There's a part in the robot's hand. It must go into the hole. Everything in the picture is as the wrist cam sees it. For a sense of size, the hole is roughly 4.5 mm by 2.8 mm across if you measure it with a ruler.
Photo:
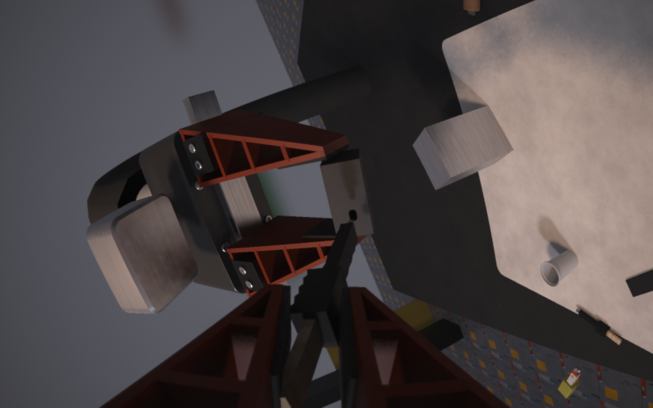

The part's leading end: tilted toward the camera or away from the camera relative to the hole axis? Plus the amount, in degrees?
toward, 2°

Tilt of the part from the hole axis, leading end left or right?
right

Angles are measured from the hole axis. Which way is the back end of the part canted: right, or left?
It's canted left.

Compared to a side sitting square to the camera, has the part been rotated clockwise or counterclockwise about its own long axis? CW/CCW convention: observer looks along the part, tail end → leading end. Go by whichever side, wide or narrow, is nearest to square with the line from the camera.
counterclockwise

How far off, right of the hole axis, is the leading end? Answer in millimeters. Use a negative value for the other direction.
-0.2

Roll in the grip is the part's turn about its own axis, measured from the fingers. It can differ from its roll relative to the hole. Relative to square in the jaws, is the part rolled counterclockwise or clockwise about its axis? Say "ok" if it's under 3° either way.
counterclockwise

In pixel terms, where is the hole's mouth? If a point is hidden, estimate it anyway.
(353, 215)

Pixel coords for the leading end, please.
(351, 224)

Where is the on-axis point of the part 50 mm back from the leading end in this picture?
(315, 326)

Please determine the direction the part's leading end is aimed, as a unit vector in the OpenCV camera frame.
[0.22, -0.39, 0.89]

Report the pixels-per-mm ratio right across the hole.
2.8

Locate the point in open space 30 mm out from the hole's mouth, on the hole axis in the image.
(349, 258)

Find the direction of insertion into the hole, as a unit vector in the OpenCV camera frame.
[0.10, -0.37, 0.92]

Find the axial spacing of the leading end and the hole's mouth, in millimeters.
7.5 mm

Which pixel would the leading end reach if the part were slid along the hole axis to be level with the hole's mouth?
(352, 215)

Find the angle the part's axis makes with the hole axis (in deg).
7°
